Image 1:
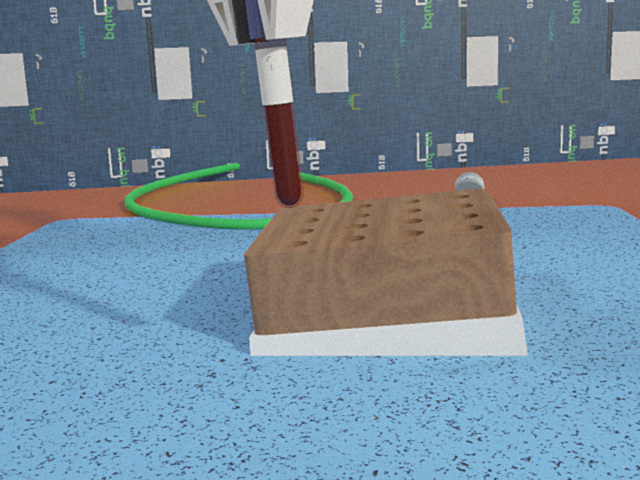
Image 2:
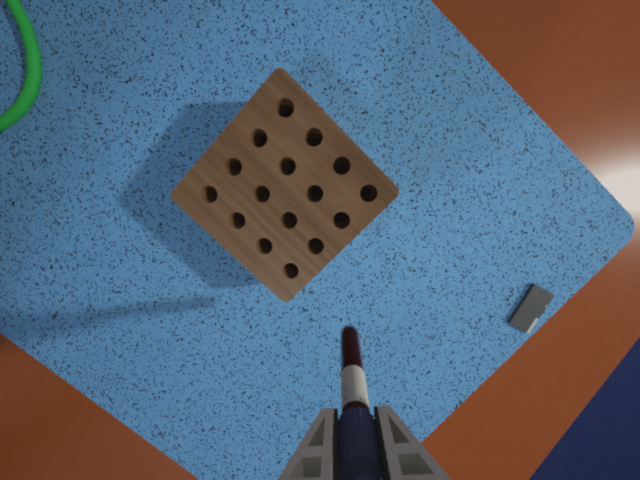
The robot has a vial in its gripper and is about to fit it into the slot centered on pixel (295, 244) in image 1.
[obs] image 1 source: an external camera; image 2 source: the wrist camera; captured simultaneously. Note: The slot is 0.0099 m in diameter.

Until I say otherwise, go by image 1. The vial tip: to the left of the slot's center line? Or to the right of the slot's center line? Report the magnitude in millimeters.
0.2 mm right
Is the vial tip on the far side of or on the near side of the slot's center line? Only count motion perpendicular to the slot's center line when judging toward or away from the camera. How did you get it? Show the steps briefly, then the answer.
Image 1: tip at (290, 207), slot at (295, 244)
Image 2: tip at (349, 329), slot at (290, 270)
Let g be the gap along the axis, d the offset away from image 1's camera, and s the offset to the right in image 1
s ≈ 0.2 mm
In image 1 it looks 11.6 mm out along the axis: 0.98 g + 0.22 d = 11.6
In image 2 it looks 42.4 mm across the axis (right is positive): -1.0 d + 0.08 s = 42.4
Solving: g = 21.4 mm, d = -42.4 mm
So: near side
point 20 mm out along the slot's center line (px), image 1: (288, 191)
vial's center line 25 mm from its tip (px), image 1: (280, 128)
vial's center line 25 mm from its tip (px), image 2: (351, 361)
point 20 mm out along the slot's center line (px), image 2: (283, 283)
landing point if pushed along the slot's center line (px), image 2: (347, 309)
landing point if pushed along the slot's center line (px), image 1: (299, 272)
